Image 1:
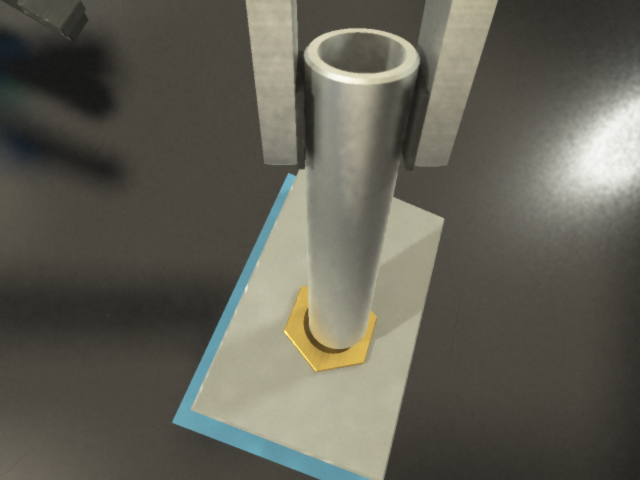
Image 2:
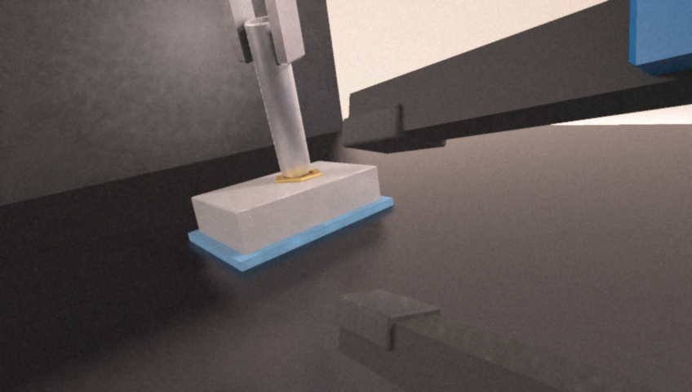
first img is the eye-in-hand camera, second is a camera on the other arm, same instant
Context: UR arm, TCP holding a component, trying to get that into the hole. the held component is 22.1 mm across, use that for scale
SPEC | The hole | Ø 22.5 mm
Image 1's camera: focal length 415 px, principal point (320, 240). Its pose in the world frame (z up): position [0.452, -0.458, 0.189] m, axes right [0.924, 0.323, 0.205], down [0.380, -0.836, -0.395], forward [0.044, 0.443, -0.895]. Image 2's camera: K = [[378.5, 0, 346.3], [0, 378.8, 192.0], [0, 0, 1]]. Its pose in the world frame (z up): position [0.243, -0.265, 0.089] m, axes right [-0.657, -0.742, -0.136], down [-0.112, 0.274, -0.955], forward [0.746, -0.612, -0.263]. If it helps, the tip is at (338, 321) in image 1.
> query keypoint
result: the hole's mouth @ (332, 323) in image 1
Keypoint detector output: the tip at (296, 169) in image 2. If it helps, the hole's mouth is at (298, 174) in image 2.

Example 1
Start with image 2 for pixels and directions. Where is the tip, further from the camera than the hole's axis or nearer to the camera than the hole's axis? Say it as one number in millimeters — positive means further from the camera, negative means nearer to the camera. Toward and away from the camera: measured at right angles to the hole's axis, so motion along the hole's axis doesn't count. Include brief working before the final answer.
Image 2: tip at (296, 169), hole at (298, 174)
Image 1: tip at (338, 321), hole at (332, 323)
Let g be the gap along the axis, d the offset away from image 2's camera, and s the offset to the right in image 2
s ≈ -1.0 mm
In image 2 it looks 4.1 mm out along the axis: 0.98 g + 0.2 d = 4.1
In image 1 it looks 1.0 mm across the axis (down is positive): 1.0 d - 0.08 s = 1.0
Solving: g = 4.0 mm, d = 0.9 mm
Answer: +0.9

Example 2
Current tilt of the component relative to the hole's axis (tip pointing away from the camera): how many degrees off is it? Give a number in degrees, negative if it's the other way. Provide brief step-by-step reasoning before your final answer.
If it were straight, the component would be seen about 79° from end-on
It's seen about 59° from end-on
Its rear end leans 79 - 59 = 20° nearer to the camera, so its tip points further from the camera
Answer: +20
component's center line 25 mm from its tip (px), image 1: (341, 284)
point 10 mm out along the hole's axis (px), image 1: (338, 317)
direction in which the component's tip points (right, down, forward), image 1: [-0.01, 0.65, 0.76]
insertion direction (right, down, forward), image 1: [-0.21, 0.40, 0.90]
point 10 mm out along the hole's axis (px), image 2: (296, 161)
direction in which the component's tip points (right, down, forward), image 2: [0.11, 0.81, 0.58]
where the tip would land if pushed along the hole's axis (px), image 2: (297, 174)
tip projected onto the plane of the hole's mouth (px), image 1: (335, 324)

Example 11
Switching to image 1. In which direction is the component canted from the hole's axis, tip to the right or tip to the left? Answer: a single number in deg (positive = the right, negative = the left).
+11
